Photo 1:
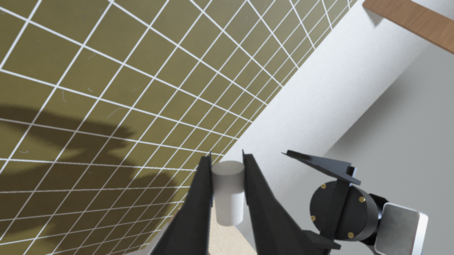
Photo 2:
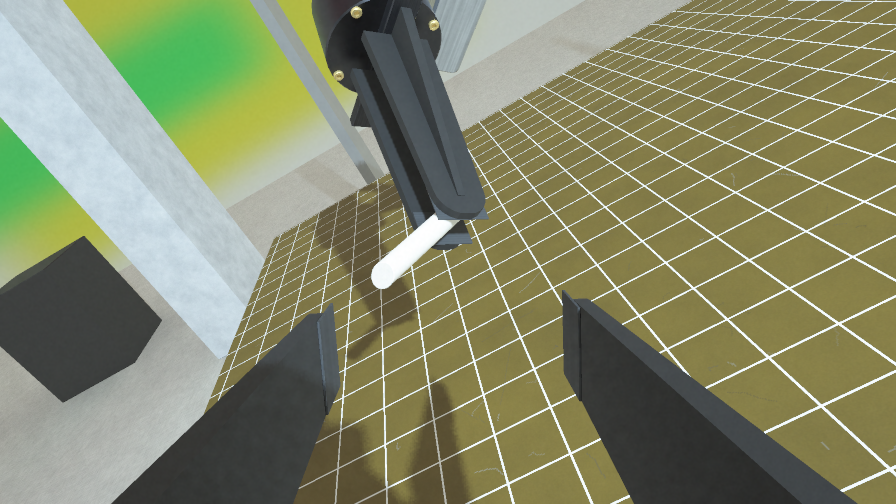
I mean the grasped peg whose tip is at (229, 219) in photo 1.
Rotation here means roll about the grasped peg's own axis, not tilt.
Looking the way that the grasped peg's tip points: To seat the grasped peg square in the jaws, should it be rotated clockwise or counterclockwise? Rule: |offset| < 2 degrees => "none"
clockwise

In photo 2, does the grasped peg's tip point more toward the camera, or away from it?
toward
